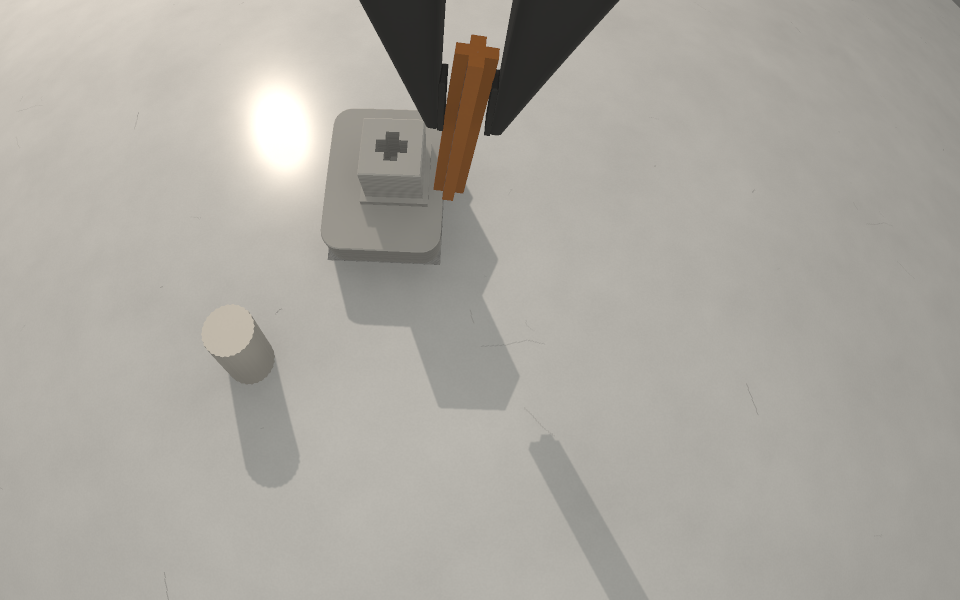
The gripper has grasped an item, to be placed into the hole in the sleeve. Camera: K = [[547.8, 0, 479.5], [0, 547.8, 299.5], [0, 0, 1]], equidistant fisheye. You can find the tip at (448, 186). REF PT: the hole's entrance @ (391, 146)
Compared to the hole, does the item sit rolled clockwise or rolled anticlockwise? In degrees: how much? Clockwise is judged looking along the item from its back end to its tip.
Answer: clockwise, 3°
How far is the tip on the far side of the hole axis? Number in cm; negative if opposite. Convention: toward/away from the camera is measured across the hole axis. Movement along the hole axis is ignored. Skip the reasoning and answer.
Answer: -1.8
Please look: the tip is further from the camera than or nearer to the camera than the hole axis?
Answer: nearer
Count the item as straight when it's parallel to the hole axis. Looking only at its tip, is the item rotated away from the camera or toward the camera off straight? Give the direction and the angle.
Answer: Toward the camera, 7°
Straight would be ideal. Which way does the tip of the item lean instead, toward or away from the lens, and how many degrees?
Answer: Toward the lens, 7°
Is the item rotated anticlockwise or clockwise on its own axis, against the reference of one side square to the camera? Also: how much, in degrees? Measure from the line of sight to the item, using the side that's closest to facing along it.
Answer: anticlockwise, 4°
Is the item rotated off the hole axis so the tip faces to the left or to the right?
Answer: left
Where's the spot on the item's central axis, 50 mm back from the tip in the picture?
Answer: (469, 88)
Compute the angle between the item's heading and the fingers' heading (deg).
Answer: 3°
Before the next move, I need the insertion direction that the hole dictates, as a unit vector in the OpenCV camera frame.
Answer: [-0.08, 0.14, 0.99]
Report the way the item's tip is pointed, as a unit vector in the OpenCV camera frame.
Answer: [-0.14, 0.28, 0.95]
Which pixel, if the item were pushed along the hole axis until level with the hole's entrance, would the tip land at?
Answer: (448, 192)
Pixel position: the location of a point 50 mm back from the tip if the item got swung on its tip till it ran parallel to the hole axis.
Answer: (453, 112)
